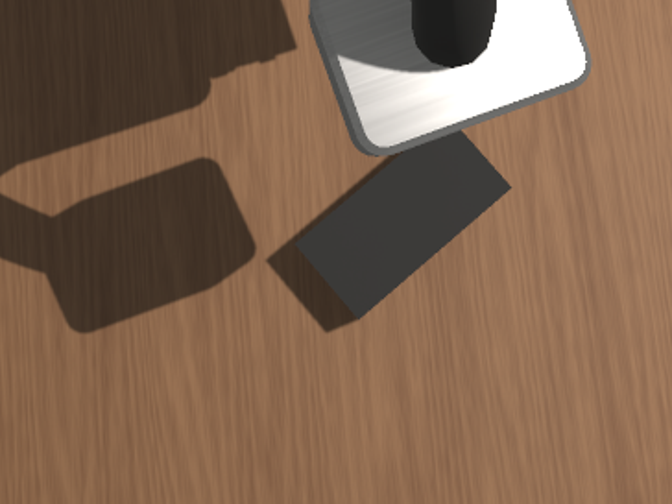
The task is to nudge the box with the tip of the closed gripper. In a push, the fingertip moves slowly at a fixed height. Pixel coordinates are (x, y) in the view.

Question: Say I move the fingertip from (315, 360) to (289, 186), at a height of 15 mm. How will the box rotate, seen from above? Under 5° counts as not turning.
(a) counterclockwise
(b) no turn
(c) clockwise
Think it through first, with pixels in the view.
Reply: In the view, it goes mostly up.
The center of mass is at (402, 218).
The push's line passes left of the center of mass.
Pushing up, left of the center of mass, turns it clockwise.
Answer: c
